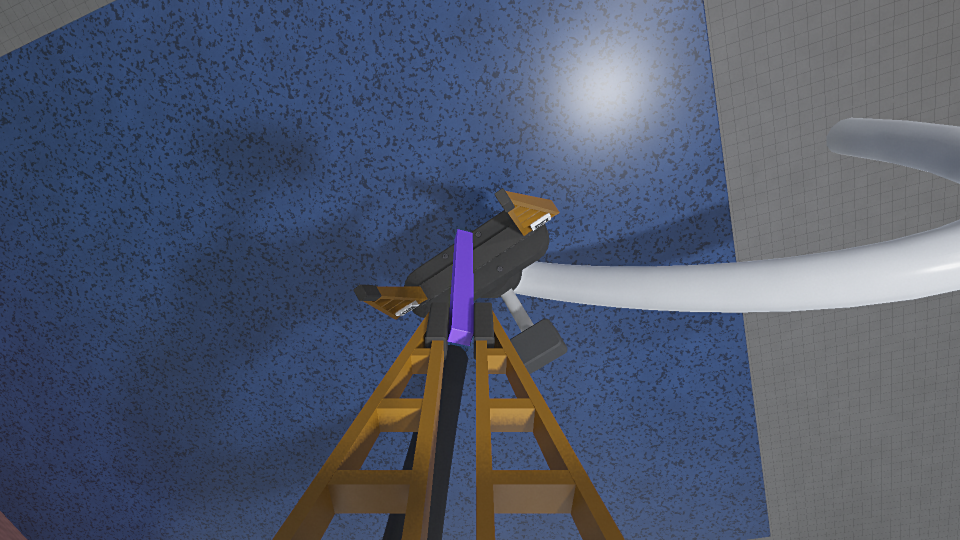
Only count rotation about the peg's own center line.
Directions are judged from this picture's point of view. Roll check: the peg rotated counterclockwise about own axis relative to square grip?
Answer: No
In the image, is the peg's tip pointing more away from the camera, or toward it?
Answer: Away
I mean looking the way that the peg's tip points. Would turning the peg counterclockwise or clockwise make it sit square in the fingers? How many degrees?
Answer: Counterclockwise, 16.0°
